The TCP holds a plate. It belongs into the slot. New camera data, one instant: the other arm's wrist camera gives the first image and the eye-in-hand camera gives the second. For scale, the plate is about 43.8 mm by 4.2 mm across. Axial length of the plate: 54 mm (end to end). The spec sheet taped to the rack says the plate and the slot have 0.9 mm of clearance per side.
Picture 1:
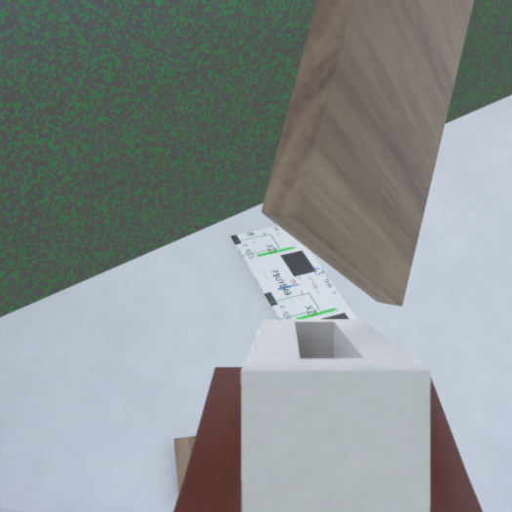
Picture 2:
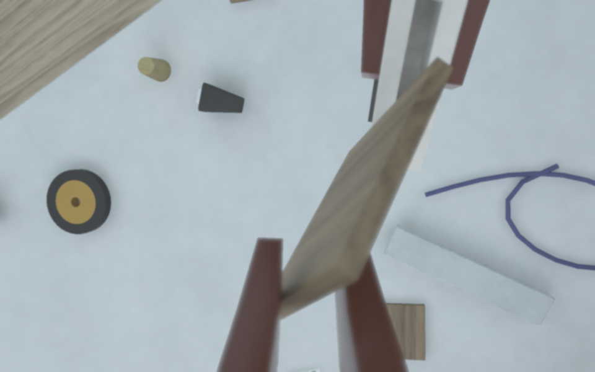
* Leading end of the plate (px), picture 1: (345, 269)
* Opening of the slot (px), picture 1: (321, 335)
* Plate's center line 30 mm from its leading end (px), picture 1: (398, 52)
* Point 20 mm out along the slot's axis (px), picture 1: (320, 172)
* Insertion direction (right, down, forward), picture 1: [0.00, 1.00, 0.04]
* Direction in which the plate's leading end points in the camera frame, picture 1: [-0.25, 0.96, -0.13]
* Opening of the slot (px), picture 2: (410, 87)
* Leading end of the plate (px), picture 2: (393, 115)
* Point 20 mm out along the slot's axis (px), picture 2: (406, 135)
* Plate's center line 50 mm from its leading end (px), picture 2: (307, 283)
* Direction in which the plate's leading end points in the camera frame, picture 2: [0.44, -0.73, 0.52]
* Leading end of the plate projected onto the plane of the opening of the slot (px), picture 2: (395, 97)
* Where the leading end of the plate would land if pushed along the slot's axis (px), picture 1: (345, 332)
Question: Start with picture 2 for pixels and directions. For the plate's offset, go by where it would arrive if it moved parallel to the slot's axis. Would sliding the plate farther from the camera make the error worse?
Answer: Yes
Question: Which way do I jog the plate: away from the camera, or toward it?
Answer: toward
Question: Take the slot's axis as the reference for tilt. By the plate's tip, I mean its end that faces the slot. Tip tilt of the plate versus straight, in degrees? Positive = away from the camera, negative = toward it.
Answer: -8°
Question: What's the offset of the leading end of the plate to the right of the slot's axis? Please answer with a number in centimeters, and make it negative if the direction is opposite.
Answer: -0.36
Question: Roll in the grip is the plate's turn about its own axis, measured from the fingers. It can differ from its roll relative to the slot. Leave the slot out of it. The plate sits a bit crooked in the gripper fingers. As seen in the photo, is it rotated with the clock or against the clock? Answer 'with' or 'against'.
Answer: with
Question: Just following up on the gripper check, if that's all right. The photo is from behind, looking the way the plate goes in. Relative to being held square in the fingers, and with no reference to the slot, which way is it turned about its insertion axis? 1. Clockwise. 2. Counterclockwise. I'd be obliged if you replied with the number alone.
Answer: 1
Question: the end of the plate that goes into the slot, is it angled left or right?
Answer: right
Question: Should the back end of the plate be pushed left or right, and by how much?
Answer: Right, 15°
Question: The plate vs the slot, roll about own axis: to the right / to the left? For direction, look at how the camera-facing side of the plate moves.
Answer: Right
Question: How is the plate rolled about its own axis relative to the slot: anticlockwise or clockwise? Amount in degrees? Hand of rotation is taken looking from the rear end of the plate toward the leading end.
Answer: Clockwise, 24 deg
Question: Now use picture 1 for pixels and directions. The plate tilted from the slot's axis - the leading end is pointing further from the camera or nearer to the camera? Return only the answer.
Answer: Nearer
